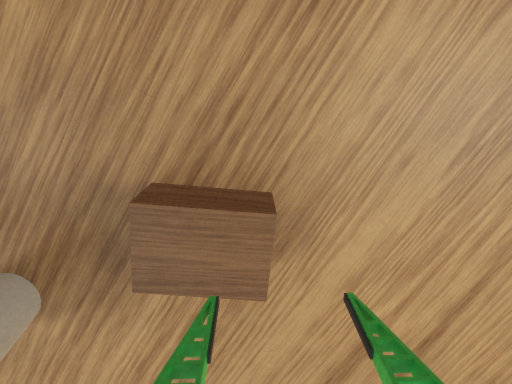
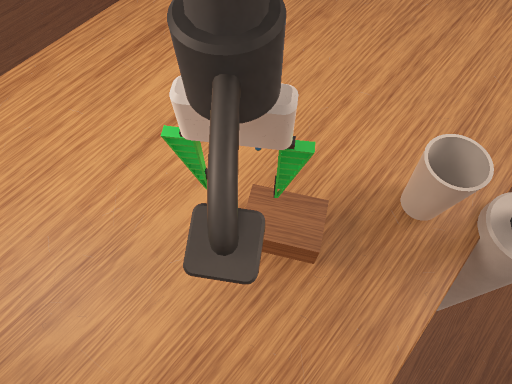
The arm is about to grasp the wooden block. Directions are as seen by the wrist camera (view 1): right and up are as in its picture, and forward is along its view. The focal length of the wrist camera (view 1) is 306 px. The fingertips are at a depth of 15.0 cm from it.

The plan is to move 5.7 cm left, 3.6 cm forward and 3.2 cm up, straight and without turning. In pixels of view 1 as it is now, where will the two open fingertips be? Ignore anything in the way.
(131, 226) and (232, 224)

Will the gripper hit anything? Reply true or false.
true

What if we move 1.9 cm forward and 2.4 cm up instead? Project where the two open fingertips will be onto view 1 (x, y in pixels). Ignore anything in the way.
(223, 243) and (333, 241)

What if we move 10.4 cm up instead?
(219, 86) and (343, 84)

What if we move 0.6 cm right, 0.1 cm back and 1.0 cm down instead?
(232, 322) and (357, 318)

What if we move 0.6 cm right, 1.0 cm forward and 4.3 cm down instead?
(232, 375) and (348, 372)

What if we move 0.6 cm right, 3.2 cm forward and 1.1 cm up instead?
(236, 262) and (338, 259)

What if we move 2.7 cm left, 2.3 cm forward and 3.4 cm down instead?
(176, 344) and (284, 341)

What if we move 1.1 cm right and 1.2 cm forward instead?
(243, 291) and (358, 288)
